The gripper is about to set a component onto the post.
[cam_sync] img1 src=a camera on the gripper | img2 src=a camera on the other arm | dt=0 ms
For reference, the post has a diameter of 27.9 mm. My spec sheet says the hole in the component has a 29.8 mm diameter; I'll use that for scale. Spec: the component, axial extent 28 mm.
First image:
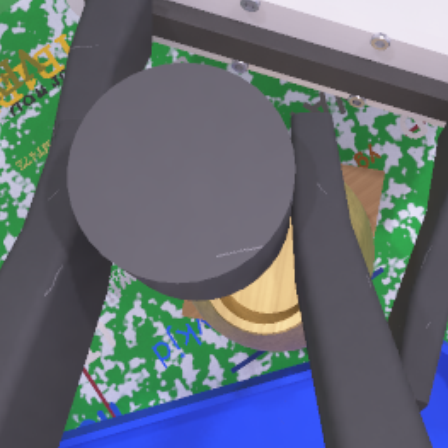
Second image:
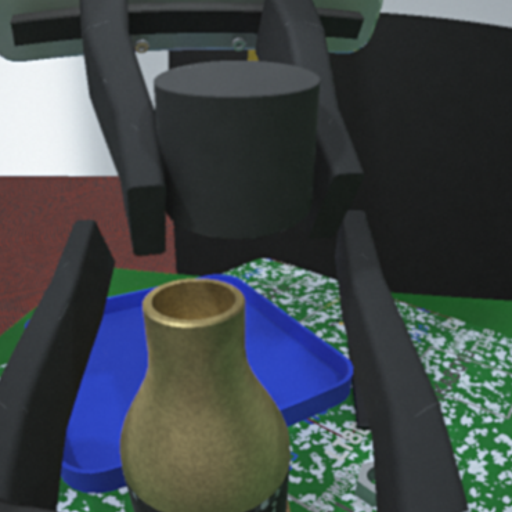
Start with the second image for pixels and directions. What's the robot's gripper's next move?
Swing the component's tail end 13° further from the camera, pivoting on its leading end. Move the component 11 mm to the left and 12 mm further from the camera. Then guide it straight on.
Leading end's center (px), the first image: (199, 208)
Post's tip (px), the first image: (264, 271)
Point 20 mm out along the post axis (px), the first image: (257, 281)
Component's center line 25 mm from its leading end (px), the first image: (183, 173)
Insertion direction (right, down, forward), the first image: [0.05, 0.03, 1.00]
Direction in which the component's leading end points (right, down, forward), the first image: [0.00, 0.25, 0.97]
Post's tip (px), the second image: (193, 299)
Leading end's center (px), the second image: (237, 199)
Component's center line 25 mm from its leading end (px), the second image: (236, 89)
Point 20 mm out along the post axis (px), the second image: (189, 228)
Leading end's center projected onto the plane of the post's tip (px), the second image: (238, 320)
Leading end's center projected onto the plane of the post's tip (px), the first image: (221, 206)
